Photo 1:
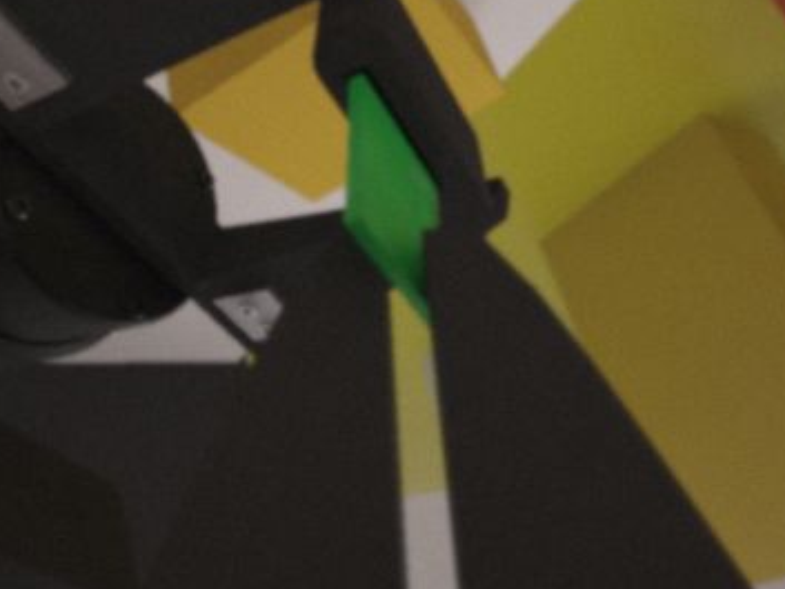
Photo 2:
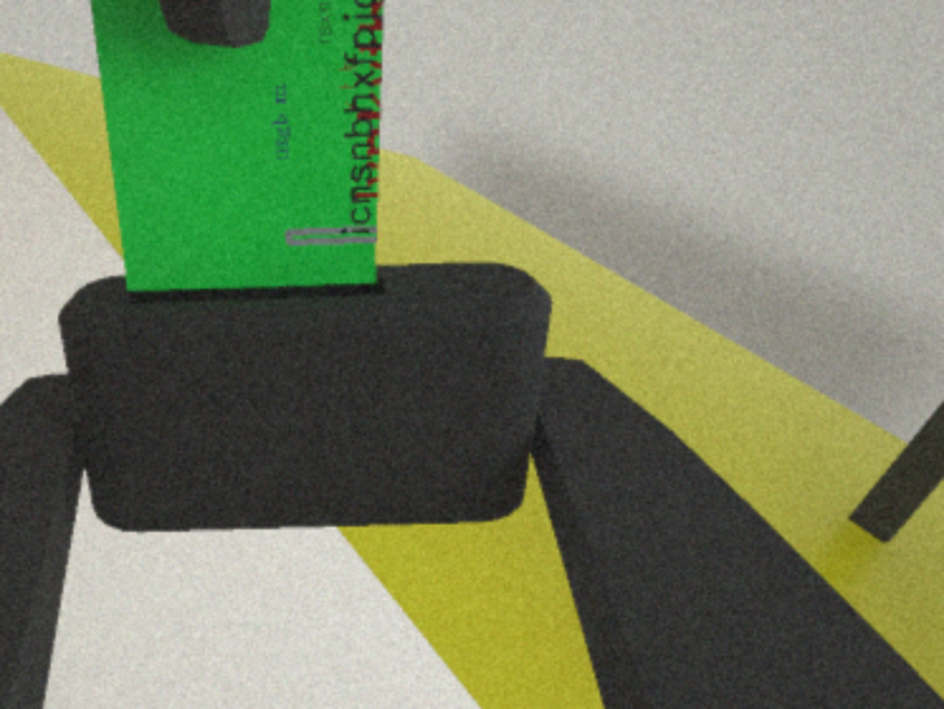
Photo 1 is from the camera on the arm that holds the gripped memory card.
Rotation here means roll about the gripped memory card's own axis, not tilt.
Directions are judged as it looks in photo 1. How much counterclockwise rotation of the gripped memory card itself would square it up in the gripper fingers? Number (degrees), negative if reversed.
-26
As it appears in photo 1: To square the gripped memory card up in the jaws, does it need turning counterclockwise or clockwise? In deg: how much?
clockwise, 26°
